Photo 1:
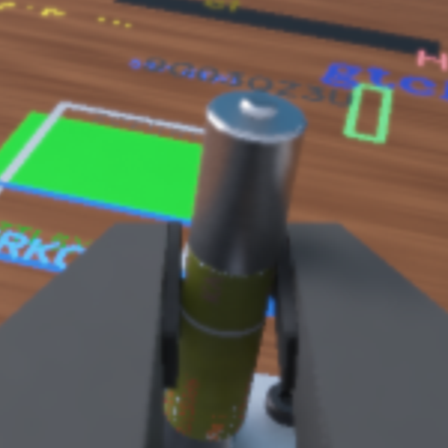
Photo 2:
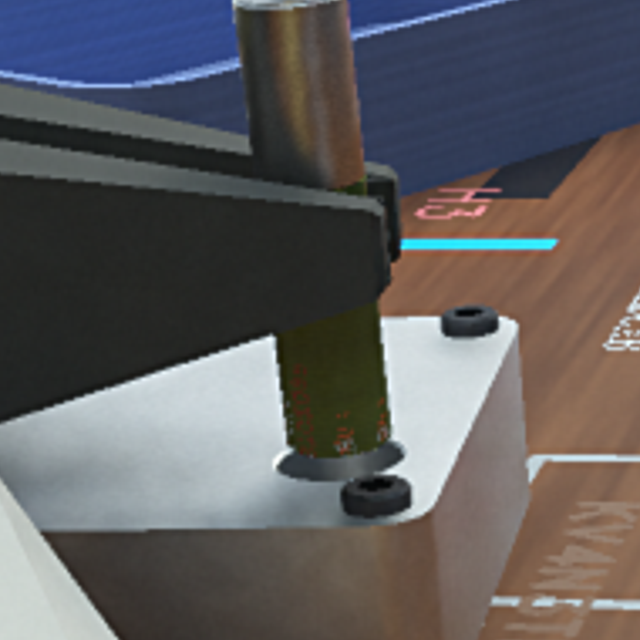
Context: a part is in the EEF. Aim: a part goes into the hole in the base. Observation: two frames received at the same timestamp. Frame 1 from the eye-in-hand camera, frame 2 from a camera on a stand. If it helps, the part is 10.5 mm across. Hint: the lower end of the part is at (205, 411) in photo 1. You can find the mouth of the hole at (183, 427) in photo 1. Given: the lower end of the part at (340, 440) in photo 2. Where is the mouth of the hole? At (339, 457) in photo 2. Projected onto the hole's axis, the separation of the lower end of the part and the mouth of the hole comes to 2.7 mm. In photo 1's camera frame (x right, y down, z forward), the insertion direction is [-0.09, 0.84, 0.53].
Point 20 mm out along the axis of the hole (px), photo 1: (196, 309)
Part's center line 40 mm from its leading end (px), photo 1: (252, 145)
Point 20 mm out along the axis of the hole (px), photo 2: (318, 263)
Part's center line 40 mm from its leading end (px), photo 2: (293, 35)
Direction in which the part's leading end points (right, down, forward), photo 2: [0.07, 0.89, 0.45]
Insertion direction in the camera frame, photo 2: [0.07, 0.91, 0.42]
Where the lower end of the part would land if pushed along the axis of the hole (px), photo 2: (342, 466)
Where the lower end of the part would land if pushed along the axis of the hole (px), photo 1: (203, 426)
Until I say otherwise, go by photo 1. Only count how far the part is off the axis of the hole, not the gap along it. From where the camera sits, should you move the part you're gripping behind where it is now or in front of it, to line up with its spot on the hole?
In front
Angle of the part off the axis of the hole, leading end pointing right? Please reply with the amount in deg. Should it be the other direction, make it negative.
-2
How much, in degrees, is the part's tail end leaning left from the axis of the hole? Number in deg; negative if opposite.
-2
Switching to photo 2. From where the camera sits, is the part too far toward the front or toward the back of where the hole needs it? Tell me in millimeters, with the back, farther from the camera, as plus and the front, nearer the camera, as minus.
-2.6 mm
